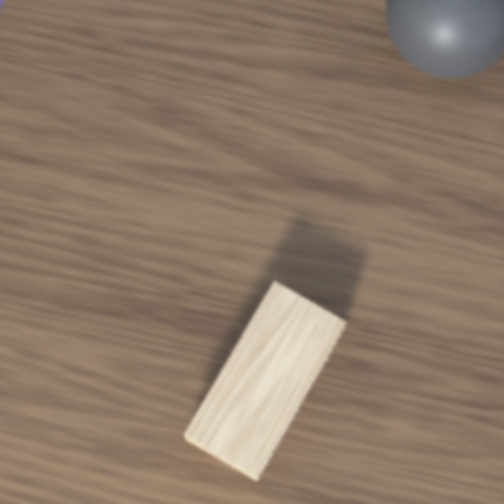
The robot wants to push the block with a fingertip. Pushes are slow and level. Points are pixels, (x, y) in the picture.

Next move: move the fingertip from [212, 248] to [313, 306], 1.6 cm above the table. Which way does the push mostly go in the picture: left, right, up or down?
right

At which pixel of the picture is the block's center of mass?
[265, 381]

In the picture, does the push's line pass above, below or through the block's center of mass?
Above it

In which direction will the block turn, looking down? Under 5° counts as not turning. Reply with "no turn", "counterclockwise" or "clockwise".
clockwise
